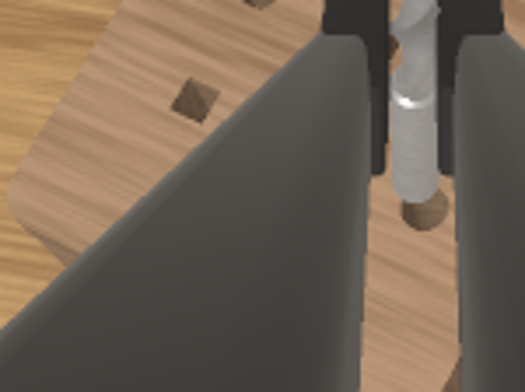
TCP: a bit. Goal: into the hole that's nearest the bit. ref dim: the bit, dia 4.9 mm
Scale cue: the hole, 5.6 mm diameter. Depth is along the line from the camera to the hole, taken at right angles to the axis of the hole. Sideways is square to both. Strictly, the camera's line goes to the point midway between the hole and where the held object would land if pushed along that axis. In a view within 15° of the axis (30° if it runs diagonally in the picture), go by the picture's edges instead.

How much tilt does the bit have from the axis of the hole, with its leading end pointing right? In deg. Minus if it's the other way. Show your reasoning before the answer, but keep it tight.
Leading end at (415, 183)
30 mm back along its center line: (414, 68)
If it were straight, that would be at (367, 73)
The difference has a component of 45.4 px right
At about 10.67 px/mm, that's 45.4 / 10.67 = 4.3 mm
Its top leans asin(4.3 / 30) = 8° that way, so its leading end points left
Answer: -8
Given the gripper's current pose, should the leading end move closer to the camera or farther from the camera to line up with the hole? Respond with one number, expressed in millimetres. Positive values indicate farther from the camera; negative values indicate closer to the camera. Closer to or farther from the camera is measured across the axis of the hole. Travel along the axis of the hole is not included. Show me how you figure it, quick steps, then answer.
Leading end at (415, 183), hole at (424, 207)
Gap along the axis ≈ 11.3 mm
Pushed straight in, it lands at (430, 217)
Its miss has a component of 11.9 px closer to the camera
Scale that way ≈ 8.29 px/mm
Offset = 11.9 / 8.29 = 1.4 mm
Answer: 1.4
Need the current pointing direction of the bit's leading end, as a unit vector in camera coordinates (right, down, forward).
[0.00, 0.43, 0.90]
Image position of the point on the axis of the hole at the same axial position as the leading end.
(409, 172)
